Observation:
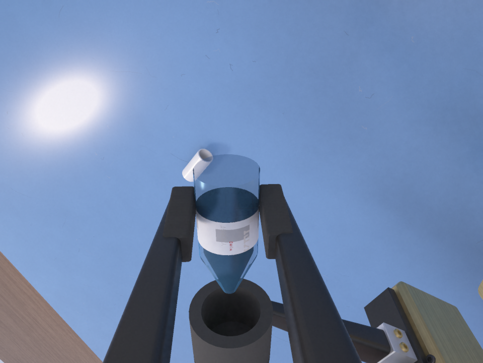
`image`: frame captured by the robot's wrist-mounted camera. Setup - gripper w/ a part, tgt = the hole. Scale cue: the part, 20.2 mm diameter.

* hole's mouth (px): (231, 309)
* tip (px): (229, 288)
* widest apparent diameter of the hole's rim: 59 px
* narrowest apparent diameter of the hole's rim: 50 px
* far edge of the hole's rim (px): (230, 286)
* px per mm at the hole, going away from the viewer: 2.3
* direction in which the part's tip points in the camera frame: [0.00, 0.86, 0.51]
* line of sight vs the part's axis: 44.0°
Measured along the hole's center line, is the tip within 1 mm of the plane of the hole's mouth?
no
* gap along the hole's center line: 7 mm
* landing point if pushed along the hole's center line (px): (229, 301)
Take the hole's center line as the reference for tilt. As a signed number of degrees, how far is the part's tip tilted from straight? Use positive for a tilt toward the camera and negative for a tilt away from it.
+3.8°
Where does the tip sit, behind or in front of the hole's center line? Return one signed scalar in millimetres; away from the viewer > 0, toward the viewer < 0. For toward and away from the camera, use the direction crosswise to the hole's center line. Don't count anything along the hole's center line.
4
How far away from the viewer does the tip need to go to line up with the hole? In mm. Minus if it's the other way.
-4
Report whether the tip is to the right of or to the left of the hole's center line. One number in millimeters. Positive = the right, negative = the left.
0
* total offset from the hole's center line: 4 mm
